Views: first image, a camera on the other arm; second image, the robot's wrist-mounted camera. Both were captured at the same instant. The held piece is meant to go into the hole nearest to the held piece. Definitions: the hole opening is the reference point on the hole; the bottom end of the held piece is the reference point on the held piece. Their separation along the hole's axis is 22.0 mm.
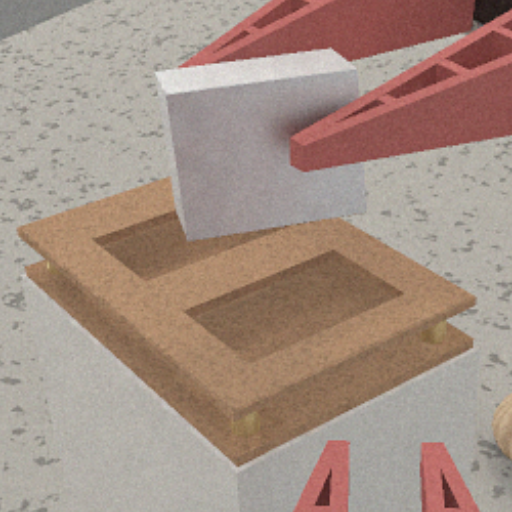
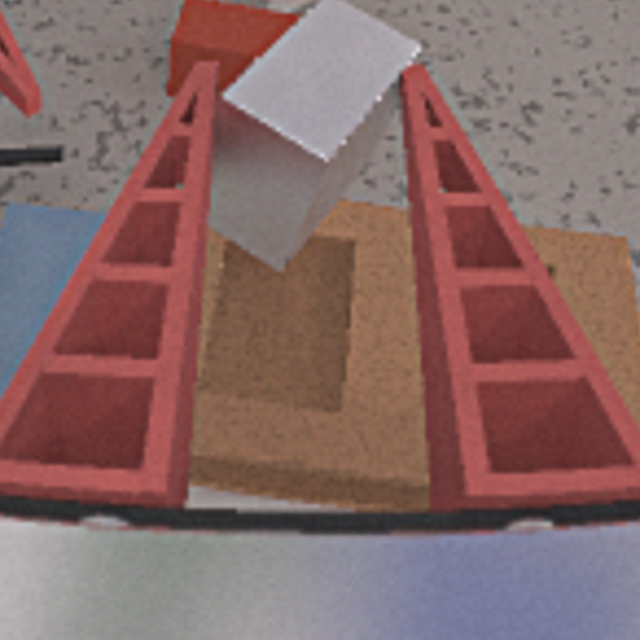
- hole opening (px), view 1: (294, 302)
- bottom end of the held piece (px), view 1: (269, 211)
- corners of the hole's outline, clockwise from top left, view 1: (182, 311), (333, 249), (405, 293), (249, 364)
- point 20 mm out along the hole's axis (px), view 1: (290, 204)
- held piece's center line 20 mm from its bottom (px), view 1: (255, 91)
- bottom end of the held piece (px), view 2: (284, 182)
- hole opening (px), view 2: (282, 311)
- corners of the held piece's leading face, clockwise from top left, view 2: (287, 104), (373, 155), (280, 273), (185, 212)
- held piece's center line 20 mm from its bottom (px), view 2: (321, 87)
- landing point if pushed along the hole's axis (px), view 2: (268, 276)
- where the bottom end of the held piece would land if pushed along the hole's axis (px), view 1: (275, 322)
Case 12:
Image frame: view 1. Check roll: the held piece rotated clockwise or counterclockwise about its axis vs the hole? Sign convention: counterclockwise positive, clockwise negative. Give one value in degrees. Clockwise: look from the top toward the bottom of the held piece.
-24
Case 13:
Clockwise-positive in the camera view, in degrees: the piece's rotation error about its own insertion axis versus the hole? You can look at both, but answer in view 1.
24°
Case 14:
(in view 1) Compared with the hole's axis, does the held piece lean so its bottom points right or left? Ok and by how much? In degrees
right, 3 deg
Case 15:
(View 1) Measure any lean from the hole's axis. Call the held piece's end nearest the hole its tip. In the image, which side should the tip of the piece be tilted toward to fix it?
Left
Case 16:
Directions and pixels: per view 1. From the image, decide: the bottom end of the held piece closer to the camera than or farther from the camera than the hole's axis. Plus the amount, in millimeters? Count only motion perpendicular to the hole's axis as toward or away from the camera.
closer, 6.3 mm
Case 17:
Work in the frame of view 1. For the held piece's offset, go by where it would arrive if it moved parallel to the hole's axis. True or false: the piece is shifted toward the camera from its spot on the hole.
True
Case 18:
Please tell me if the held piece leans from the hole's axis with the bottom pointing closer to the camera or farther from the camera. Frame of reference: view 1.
closer
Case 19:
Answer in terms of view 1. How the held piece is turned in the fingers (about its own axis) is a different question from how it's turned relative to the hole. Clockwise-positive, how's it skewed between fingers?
+29°
